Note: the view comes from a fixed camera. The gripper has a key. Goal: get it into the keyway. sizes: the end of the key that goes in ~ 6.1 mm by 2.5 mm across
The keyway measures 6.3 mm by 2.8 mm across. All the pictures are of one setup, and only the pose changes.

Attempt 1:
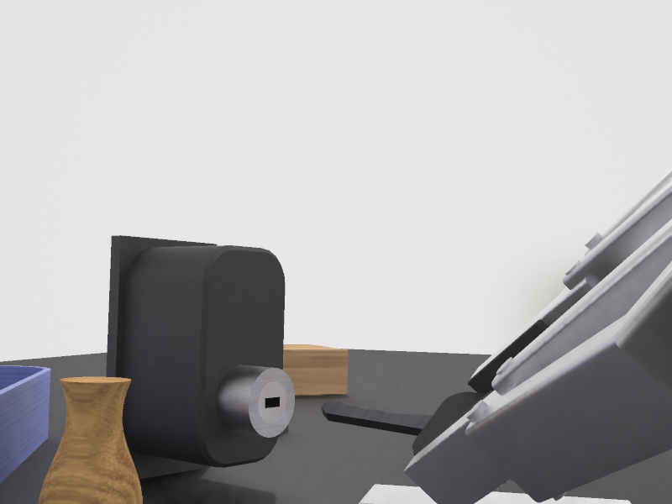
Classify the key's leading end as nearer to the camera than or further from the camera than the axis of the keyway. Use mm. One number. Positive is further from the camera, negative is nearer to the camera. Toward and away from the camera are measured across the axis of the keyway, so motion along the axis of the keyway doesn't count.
0

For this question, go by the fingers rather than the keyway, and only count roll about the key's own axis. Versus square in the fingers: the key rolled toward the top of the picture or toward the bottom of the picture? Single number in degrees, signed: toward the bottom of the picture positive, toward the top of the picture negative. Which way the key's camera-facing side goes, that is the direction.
0

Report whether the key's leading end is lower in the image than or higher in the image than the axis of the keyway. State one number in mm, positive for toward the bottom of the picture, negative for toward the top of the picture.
0

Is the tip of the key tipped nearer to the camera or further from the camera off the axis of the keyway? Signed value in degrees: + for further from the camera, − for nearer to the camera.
-5

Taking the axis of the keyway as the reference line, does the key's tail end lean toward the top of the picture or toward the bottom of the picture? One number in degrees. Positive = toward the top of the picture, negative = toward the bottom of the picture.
-2

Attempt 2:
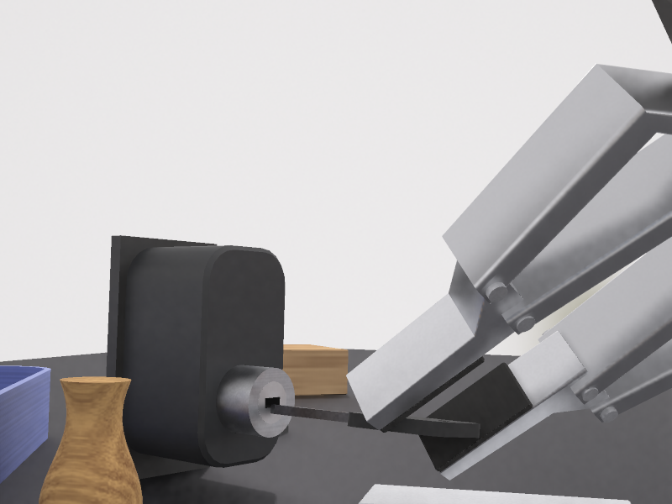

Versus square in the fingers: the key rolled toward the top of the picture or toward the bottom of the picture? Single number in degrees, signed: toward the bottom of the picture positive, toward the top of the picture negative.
+20

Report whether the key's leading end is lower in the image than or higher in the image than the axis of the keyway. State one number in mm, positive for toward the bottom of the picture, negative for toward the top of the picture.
+2

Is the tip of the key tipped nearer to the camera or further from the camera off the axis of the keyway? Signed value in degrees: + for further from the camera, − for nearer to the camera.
-3

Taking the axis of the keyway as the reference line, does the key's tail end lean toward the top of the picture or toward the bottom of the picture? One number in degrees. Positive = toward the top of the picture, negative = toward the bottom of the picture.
0

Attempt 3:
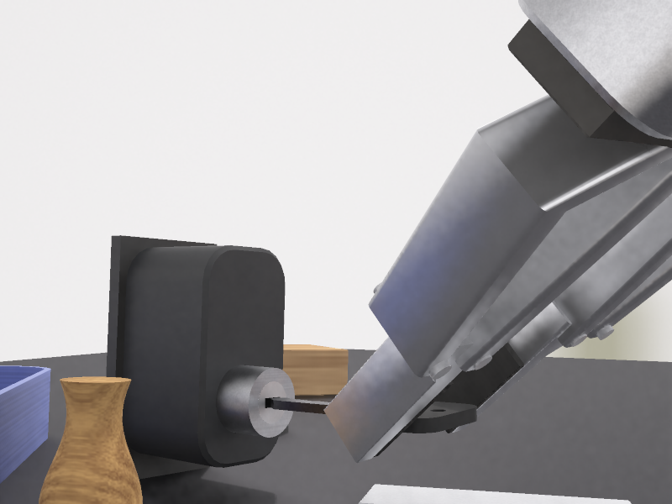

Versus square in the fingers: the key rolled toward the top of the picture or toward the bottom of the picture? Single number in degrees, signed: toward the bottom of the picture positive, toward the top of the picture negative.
-2

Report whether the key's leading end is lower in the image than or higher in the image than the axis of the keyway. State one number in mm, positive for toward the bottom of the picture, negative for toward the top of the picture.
0

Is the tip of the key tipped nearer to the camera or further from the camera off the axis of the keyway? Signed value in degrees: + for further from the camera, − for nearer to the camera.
-1

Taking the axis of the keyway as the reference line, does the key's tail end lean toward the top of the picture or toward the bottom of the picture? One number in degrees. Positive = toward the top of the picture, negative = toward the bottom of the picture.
+1

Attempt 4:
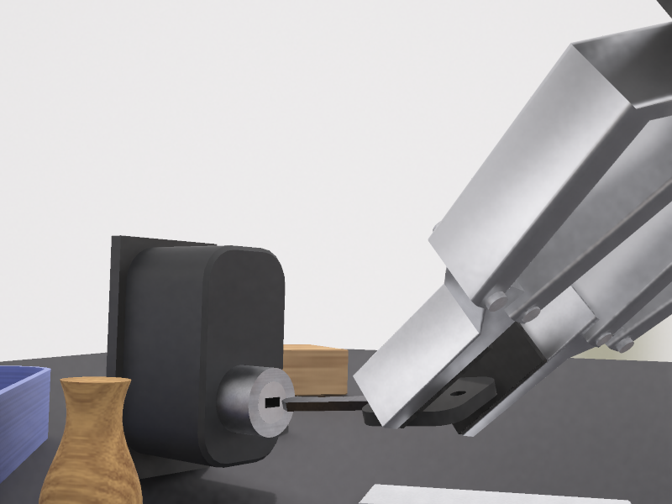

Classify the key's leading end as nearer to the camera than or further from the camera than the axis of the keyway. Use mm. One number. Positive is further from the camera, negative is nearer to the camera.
-2

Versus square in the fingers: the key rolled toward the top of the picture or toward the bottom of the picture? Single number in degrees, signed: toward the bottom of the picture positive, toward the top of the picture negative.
+23

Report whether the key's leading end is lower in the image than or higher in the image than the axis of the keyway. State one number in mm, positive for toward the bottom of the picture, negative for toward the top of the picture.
0

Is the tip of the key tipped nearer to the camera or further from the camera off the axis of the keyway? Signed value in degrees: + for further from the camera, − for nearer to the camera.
-2

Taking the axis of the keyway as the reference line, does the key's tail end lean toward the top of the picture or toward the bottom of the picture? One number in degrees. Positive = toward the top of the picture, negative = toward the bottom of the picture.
+6

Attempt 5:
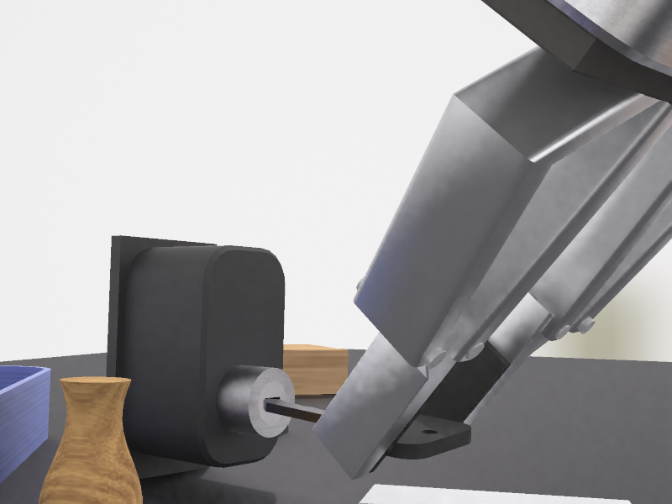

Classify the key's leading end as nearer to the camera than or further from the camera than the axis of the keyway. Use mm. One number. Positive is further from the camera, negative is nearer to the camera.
-7

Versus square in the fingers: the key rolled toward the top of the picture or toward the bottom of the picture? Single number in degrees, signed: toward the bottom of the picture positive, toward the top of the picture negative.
0

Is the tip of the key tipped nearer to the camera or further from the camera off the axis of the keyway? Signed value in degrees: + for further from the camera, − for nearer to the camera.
+1

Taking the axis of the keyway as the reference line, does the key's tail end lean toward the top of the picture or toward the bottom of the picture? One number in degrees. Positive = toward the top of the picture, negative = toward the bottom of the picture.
-4

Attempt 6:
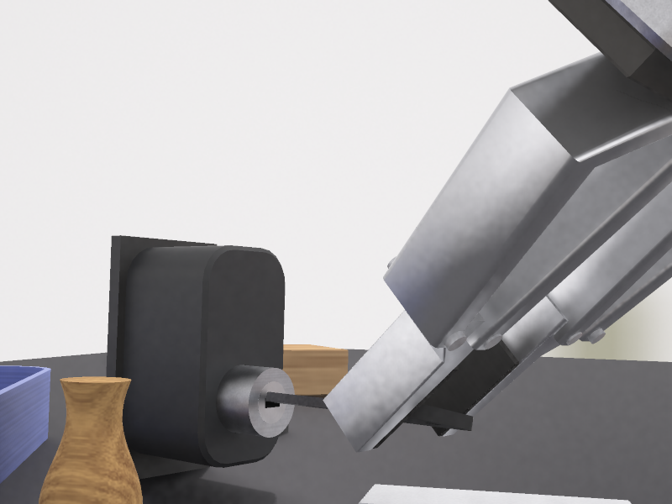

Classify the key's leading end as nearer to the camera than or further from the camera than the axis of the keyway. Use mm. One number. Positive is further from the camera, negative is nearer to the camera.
-3

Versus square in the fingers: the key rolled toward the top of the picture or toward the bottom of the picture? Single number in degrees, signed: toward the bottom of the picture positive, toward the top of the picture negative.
-11

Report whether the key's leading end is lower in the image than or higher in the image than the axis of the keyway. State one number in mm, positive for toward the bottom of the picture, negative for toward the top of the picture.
-1

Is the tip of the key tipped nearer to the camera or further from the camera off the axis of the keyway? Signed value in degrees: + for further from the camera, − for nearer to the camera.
0

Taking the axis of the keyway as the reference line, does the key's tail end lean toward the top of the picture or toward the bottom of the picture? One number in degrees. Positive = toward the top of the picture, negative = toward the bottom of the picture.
0

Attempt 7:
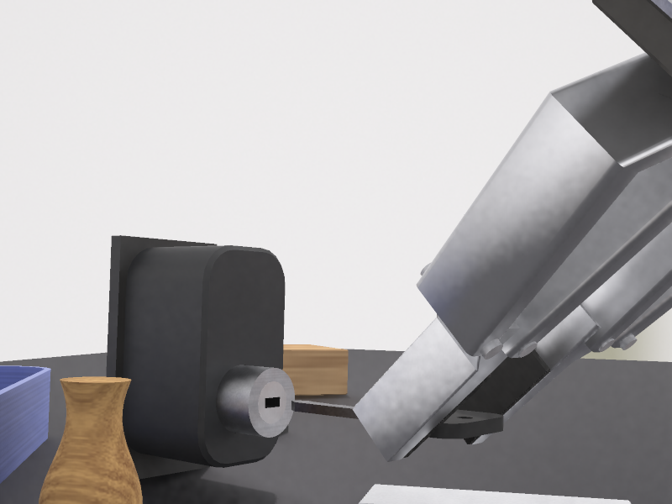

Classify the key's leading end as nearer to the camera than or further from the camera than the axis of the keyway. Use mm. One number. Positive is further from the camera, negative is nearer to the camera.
0

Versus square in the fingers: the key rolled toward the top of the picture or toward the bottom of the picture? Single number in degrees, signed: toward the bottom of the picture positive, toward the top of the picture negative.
0

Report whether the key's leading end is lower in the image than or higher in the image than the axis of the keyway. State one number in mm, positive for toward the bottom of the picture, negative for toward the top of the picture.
0

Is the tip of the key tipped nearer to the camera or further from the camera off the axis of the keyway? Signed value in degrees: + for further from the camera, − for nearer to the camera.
0

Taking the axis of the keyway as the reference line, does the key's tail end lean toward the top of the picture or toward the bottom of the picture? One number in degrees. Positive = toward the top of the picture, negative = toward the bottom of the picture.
0

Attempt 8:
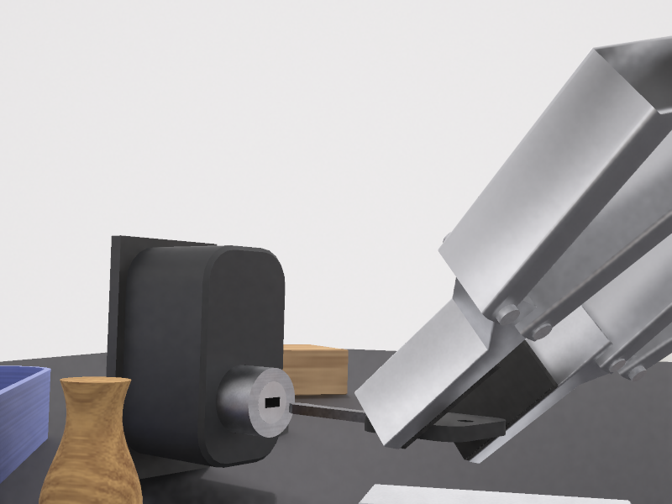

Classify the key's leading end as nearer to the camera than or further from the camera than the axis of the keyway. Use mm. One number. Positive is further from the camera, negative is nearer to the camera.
-5

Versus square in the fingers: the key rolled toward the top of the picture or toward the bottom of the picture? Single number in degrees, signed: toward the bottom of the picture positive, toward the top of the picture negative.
+11

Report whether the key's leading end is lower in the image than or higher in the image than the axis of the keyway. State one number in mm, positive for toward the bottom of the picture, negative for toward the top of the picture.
+1

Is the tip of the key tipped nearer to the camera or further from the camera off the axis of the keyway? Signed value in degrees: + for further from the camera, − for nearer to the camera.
+1

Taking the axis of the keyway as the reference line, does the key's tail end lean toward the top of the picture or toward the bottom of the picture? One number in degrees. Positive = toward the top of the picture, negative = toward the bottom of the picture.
0
